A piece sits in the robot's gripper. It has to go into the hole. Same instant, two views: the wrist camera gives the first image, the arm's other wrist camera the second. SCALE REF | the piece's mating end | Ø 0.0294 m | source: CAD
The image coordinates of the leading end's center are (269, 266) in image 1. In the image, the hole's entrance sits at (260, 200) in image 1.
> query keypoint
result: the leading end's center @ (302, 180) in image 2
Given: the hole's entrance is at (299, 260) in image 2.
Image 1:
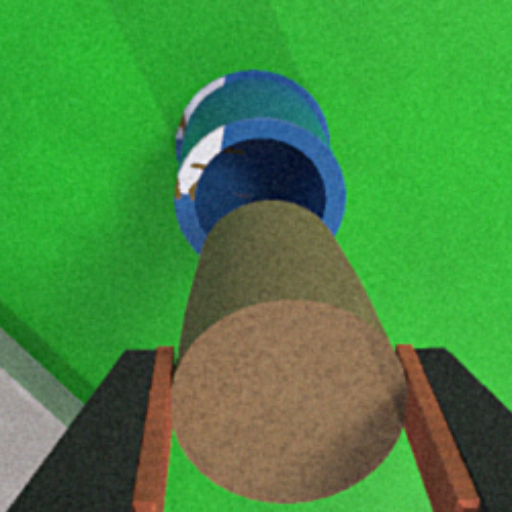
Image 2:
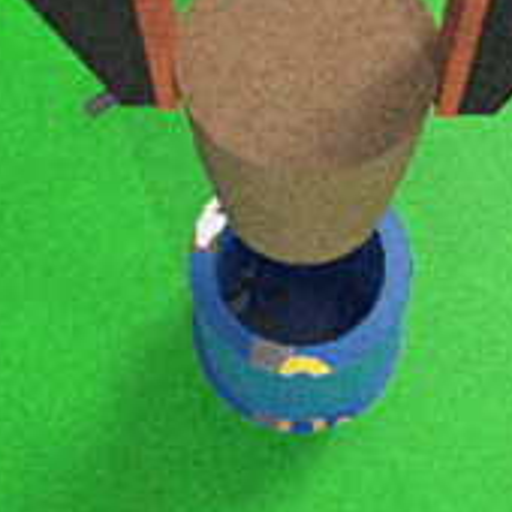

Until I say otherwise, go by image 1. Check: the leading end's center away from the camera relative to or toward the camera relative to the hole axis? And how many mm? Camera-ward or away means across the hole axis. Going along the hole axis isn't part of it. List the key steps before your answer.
Image 1: leading end at (269, 266), hole at (260, 200)
Image 2: leading end at (302, 180), hole at (299, 260)
Let g be the gap along the axis, d the offset away from image 1's camera, and s the offset to the right in image 1
s ≈ 0.1 mm
In image 1 it looks 11.9 mm out along the axis: 0.39 g + 0.92 d = 11.9
In image 2 it looks 11.7 mm out along the axis: 0.32 g - 0.94 d + 0.14 s = 11.7
Solving: g = 33.2 mm, d = -1.1 mm
Answer: 1.1 mm toward
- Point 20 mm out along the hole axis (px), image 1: (265, 240)
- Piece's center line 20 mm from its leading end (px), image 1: (278, 328)
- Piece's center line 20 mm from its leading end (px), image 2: (304, 119)
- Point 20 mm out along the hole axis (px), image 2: (301, 219)
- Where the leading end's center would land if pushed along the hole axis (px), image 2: (299, 254)
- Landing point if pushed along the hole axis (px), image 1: (260, 196)

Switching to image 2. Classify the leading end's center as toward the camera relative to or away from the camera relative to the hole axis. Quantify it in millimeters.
1.1 mm away

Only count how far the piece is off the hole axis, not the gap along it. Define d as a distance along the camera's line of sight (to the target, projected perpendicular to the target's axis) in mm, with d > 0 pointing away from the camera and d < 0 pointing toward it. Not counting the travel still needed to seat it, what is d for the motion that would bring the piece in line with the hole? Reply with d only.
-1.1
